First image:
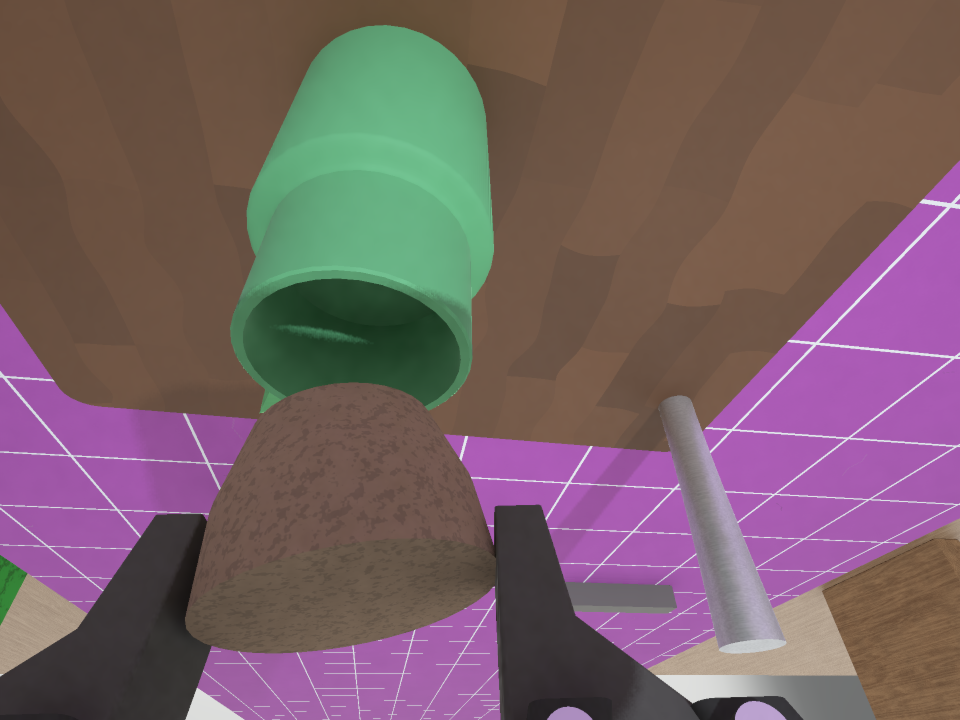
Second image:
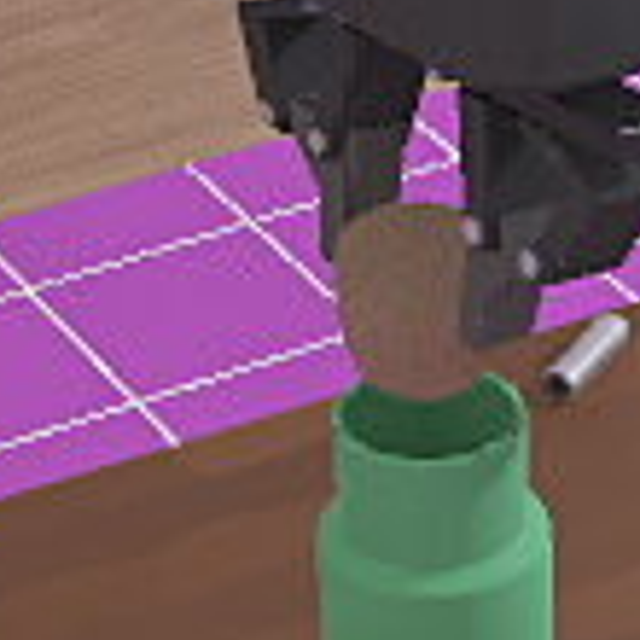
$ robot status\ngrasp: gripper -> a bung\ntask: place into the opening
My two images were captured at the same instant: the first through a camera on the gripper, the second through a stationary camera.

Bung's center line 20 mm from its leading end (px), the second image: (427, 270)
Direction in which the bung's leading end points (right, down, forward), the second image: [-0.10, 0.69, 0.71]
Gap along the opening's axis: 12.9 mm
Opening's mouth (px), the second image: (428, 411)
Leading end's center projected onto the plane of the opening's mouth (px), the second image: (420, 415)
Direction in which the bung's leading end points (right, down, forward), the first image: [-0.21, -0.74, 0.64]

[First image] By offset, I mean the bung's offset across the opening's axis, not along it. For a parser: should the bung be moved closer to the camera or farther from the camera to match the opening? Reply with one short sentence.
It should be moved closer to the camera.

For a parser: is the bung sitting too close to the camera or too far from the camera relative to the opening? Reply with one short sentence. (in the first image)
It is too far from the camera.
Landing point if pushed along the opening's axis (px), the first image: (357, 367)
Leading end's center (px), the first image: (345, 438)

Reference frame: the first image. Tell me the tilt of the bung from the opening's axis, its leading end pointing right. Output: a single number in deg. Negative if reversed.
-10.4

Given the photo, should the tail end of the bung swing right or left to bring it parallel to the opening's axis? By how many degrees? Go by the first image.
Left, 10.4°
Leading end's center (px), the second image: (417, 356)
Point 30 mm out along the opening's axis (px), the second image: (422, 271)

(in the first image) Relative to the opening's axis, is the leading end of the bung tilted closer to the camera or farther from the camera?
Farther
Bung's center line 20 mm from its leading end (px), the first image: (354, 582)
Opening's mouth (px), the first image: (355, 358)

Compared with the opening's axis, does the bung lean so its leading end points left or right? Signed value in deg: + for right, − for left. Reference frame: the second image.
-7.0

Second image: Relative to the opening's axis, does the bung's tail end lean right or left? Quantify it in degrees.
Right, 7.0°
